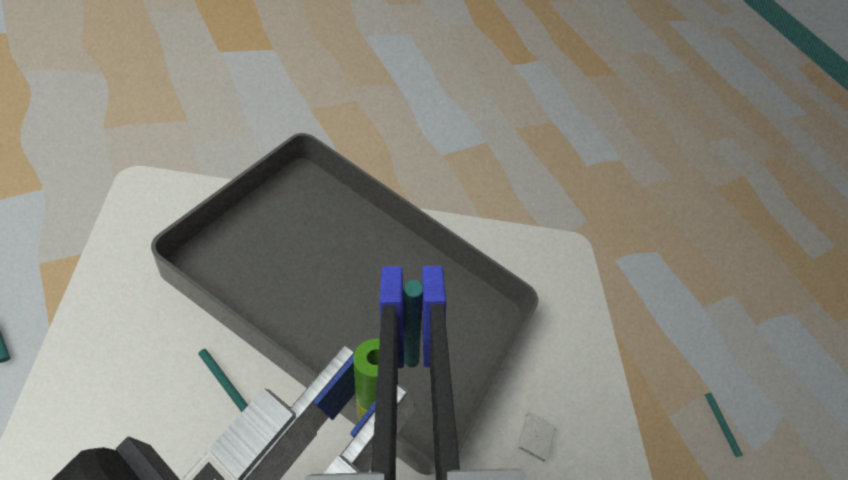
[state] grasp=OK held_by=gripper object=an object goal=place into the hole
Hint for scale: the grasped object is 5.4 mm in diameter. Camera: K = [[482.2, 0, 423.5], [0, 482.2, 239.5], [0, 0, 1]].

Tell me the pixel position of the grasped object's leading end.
(411, 360)

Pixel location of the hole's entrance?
(376, 357)

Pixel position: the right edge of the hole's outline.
(385, 357)

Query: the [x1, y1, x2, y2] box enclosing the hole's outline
[366, 349, 385, 365]

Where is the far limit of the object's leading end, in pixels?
(411, 353)

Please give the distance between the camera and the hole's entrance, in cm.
17.9 cm

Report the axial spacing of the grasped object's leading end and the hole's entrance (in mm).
2.9

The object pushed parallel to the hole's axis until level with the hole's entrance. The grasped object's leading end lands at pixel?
(411, 365)

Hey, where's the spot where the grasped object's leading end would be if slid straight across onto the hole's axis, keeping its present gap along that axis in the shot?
(376, 352)

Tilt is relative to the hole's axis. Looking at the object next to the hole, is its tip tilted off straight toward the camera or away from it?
Its tip is tilted off away from the camera.

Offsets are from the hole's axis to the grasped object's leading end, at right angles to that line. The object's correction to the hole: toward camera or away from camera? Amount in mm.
Away from camera, 3.3 mm.

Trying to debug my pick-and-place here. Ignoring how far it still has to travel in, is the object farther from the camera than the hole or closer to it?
Closer

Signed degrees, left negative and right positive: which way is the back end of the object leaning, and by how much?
-1.8°
